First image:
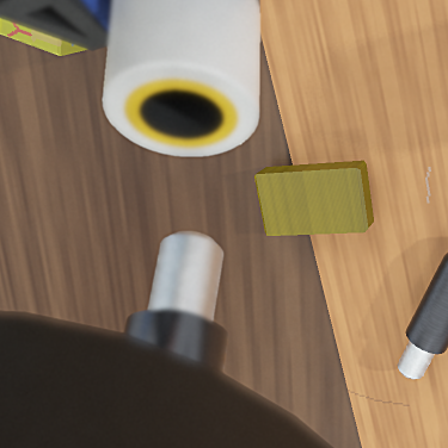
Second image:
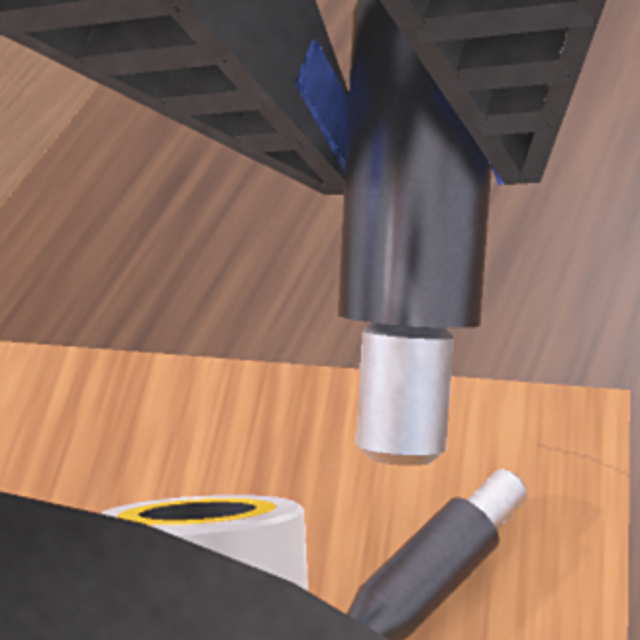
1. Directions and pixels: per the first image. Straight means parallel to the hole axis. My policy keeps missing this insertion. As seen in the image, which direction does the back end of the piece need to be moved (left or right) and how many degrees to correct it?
Right, 7 degrees
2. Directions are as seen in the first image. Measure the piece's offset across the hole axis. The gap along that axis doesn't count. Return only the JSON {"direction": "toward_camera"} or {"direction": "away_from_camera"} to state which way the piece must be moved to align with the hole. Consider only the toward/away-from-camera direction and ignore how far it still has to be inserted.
{"direction": "toward_camera"}
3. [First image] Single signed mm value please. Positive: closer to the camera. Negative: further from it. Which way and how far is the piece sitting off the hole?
-29.4
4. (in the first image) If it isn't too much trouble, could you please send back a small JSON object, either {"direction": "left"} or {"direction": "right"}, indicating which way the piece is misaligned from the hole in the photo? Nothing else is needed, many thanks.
{"direction": "right"}
